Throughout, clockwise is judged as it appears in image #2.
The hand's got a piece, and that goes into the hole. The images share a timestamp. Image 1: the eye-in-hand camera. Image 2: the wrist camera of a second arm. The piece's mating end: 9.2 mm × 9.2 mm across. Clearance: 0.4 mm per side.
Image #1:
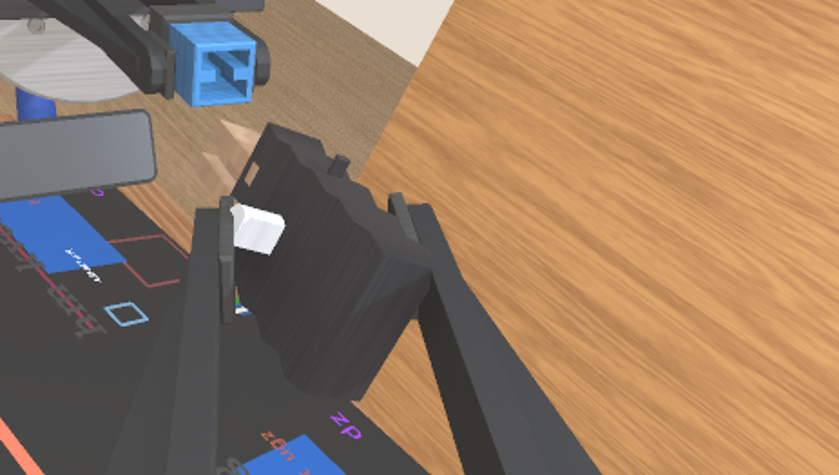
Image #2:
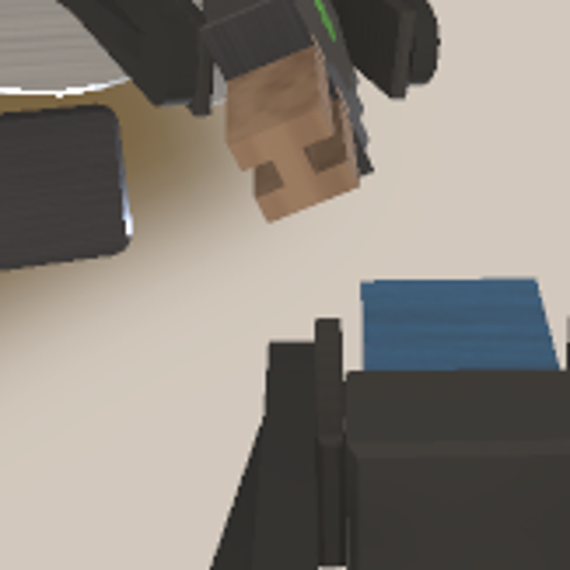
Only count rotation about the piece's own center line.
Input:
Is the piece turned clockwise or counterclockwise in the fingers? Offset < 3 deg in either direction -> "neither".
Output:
counterclockwise
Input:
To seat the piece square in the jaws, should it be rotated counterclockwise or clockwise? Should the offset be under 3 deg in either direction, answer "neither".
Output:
clockwise
